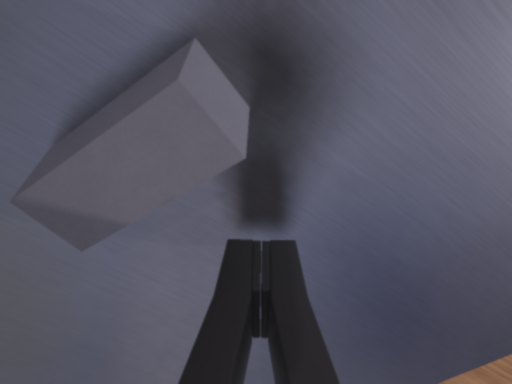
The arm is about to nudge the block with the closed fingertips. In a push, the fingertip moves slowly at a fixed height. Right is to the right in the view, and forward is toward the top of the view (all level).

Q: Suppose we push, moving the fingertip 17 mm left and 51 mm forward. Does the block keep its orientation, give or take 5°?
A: No.

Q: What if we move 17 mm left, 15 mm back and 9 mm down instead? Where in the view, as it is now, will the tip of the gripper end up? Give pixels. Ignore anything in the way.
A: [210, 272]
